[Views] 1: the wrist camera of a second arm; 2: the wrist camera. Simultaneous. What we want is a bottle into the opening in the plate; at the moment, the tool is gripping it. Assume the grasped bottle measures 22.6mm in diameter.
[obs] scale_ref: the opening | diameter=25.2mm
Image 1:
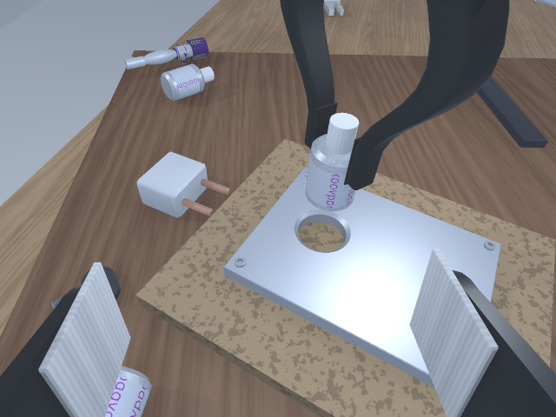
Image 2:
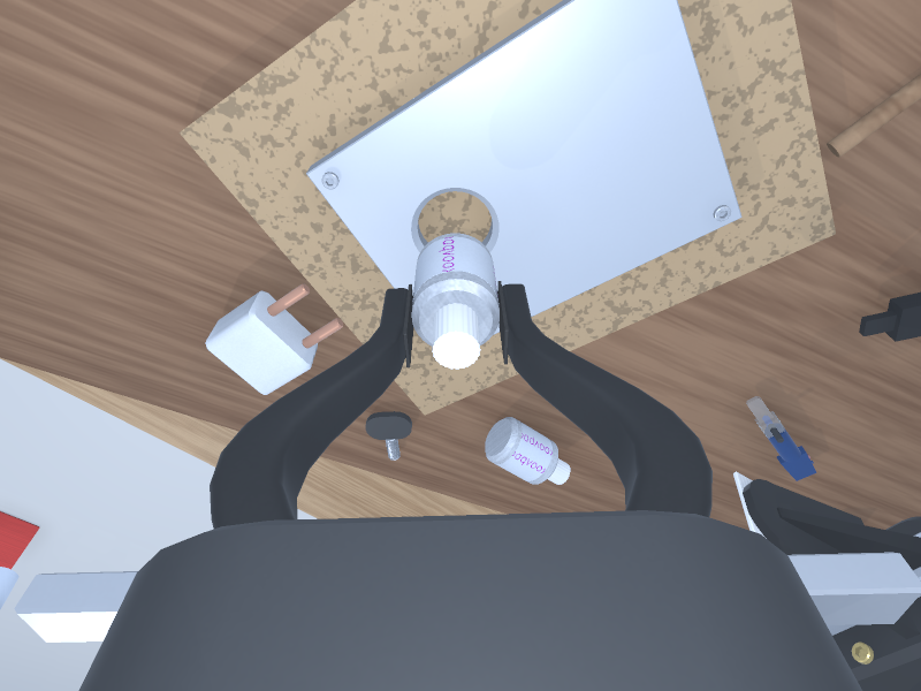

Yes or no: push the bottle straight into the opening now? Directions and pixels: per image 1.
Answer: Yes. It's lined up and straight, so push it straight in.

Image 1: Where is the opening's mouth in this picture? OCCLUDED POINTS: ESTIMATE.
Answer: (322, 229)

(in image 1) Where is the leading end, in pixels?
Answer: (328, 196)

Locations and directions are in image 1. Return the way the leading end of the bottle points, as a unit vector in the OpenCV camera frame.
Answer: [-0.04, 0.68, 0.73]

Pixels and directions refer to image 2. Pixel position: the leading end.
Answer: (454, 265)

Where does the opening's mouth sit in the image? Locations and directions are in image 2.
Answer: (455, 230)

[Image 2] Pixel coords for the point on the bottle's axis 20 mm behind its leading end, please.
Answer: (455, 301)

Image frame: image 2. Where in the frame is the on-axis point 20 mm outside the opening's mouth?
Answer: (455, 258)

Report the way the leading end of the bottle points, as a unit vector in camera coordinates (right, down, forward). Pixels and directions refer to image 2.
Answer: [0.00, -0.60, 0.80]

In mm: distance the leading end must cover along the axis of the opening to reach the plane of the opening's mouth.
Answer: 24 mm

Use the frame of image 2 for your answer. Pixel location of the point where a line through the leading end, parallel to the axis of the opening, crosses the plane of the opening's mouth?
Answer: (454, 230)

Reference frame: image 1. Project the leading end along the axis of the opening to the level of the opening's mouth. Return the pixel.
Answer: (322, 229)
